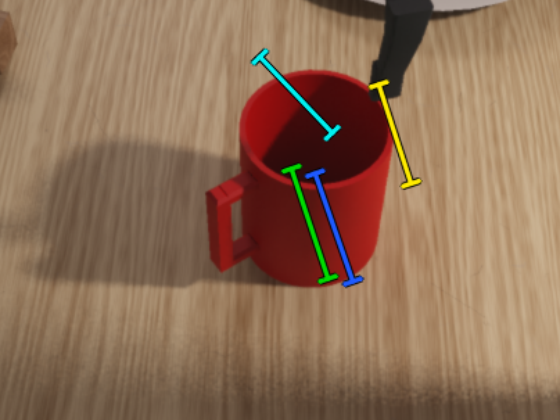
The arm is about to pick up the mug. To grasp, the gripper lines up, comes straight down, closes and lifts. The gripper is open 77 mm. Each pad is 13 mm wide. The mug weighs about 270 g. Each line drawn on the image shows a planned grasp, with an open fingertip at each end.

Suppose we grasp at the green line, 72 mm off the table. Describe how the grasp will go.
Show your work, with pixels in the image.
Open fingertips: (291, 168) and (328, 278)
Way in: clear.
The fingers overlap it by 30 mm from their tips.
Width at the pads: 8 mm
Once gripped, the pads press on it head-on.
Weight: about 270 g
Center of mass: (304, 193), 38 mm horizontally from the middle of where it's gripped
The pads can hold that.
Answer: It's held firmly, and lifts cleanly.
